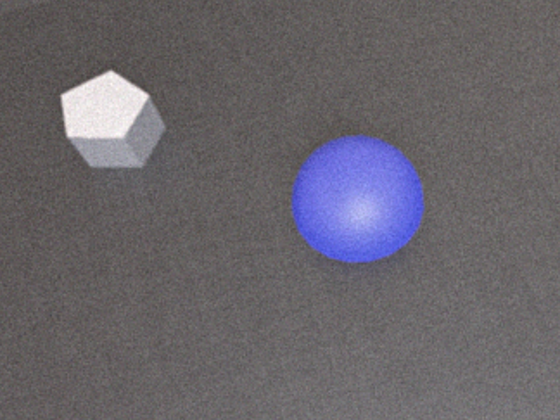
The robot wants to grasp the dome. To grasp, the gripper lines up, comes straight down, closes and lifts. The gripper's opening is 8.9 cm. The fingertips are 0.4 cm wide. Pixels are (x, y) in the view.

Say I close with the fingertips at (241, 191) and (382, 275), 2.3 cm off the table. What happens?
The fingers miss it, and close on air.
